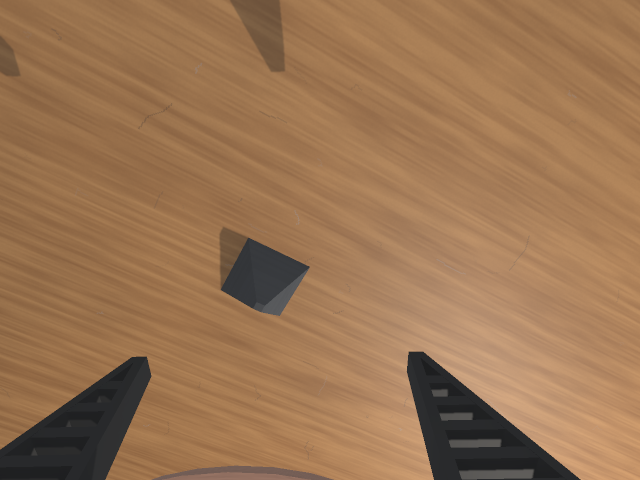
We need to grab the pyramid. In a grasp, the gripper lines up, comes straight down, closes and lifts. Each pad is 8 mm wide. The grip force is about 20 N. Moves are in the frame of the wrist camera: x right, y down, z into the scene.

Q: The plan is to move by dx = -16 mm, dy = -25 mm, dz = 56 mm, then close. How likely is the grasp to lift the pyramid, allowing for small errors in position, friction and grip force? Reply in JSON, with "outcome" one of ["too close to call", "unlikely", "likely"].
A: {"outcome": "unlikely"}

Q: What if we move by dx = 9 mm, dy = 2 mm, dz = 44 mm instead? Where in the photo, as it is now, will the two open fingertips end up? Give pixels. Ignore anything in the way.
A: (209, 341) and (407, 337)

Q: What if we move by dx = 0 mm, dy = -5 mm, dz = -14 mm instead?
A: (131, 362) and (416, 357)
